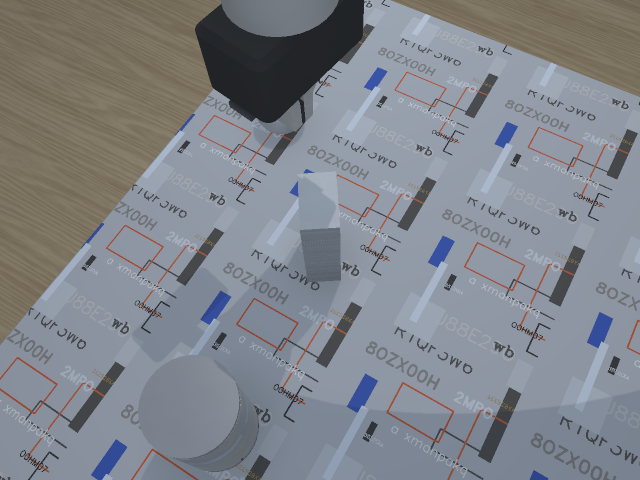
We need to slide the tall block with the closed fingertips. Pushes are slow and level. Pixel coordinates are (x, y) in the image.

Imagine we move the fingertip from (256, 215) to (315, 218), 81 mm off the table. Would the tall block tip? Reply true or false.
true
